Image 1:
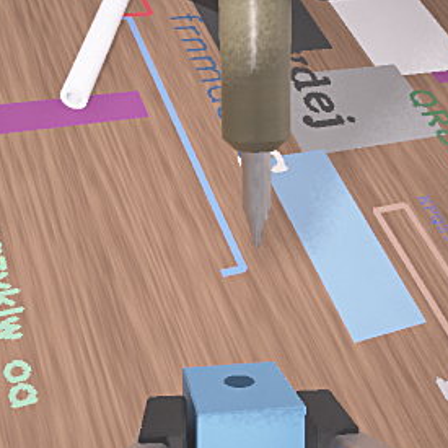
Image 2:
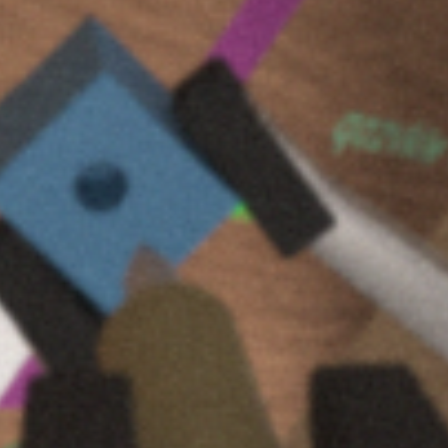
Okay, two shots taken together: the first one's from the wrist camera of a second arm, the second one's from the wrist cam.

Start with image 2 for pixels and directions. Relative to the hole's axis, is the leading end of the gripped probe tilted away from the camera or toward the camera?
toward
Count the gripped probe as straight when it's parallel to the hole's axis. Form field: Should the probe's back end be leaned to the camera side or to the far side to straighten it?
The back end should be leaned 7° to the camera side.
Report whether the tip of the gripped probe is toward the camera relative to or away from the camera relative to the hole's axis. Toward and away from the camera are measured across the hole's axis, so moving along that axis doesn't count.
toward
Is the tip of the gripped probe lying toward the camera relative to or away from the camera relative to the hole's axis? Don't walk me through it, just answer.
toward
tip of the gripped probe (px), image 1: [257, 247]
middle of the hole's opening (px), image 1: [239, 381]
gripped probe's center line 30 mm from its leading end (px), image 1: [255, 72]
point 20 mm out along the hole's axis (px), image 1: [240, 275]
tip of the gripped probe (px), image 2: [141, 245]
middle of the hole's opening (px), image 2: [100, 186]
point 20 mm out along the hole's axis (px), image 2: [111, 246]
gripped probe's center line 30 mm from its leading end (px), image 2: [187, 412]
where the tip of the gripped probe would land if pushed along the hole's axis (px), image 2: [124, 170]
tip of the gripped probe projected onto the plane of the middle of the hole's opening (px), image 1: [255, 381]
